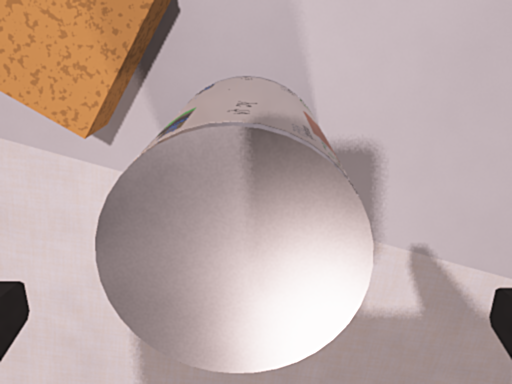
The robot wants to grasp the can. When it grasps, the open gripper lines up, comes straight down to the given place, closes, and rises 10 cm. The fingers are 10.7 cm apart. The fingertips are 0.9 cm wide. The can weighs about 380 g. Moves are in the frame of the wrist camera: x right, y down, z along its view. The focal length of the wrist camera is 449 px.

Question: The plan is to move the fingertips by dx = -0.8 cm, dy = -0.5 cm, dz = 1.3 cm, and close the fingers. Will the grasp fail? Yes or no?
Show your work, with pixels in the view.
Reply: Open fingertips: (23, 264) and (435, 269)
Their height above the table: 11.3 cm
Way in: clear.
Between the pads: nothing. They close 0.3 cm short of it.
Answer: Yes
